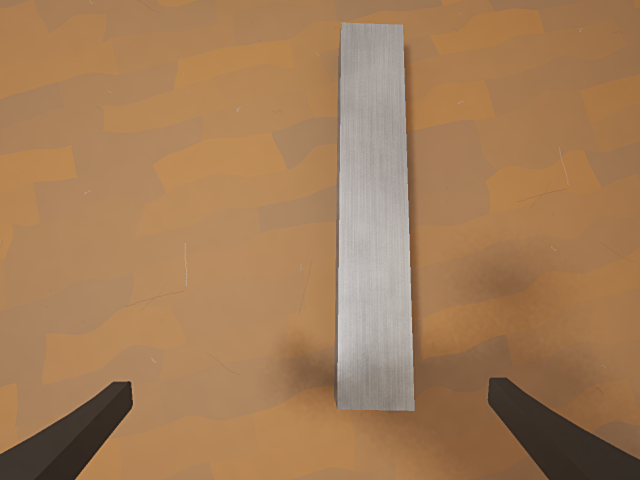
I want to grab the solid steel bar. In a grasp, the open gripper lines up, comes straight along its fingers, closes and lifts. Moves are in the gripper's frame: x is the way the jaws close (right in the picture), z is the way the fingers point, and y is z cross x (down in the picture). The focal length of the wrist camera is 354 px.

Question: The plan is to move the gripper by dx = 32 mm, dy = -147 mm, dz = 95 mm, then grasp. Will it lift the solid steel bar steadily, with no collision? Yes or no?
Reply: No
